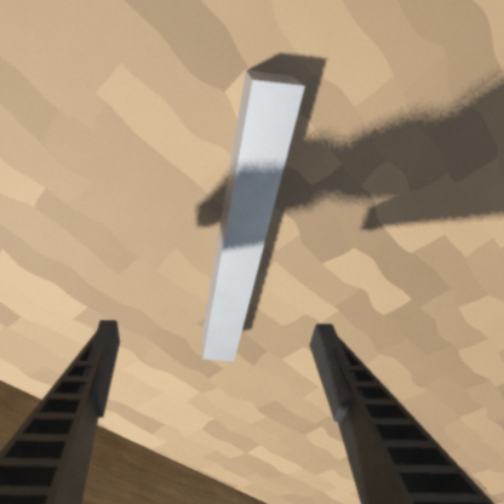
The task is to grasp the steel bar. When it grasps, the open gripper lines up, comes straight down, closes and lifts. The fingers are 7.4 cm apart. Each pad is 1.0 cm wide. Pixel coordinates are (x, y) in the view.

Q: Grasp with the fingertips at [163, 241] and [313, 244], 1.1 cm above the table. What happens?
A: It's held firmly, and lifts cleanly.
